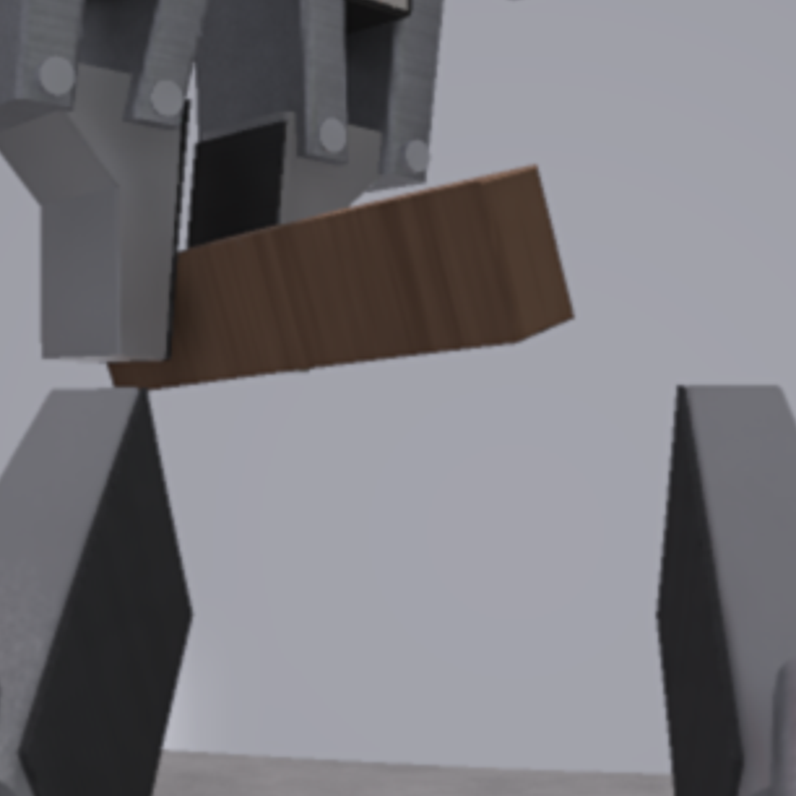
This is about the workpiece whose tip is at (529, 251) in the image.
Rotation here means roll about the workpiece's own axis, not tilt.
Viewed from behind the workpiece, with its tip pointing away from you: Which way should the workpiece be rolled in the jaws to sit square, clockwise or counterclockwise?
Counterclockwise
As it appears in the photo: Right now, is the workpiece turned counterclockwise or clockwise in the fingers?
Counterclockwise
